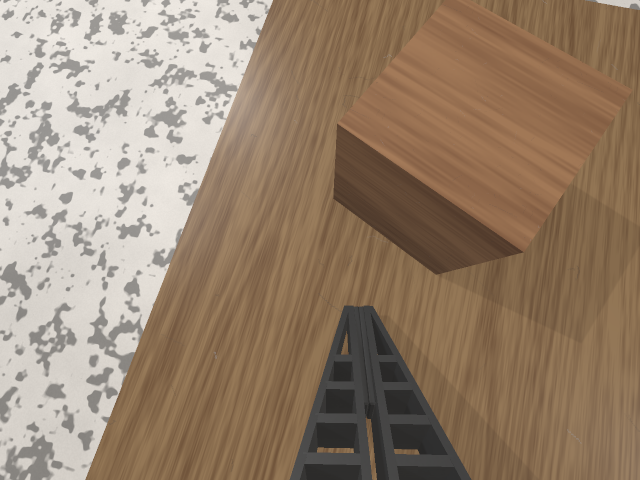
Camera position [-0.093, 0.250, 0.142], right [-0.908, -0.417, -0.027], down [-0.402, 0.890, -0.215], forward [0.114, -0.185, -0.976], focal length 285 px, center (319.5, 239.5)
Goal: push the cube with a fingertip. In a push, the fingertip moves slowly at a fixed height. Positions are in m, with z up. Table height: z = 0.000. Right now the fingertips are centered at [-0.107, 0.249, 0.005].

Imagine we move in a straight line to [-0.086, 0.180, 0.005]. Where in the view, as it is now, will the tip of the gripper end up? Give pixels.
[371, 171]

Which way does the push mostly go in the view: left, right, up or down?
up

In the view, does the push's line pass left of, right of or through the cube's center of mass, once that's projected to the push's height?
Left of it

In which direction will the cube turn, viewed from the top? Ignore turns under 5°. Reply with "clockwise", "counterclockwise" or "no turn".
clockwise

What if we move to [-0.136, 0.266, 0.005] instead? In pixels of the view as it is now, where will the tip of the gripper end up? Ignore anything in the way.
[403, 378]
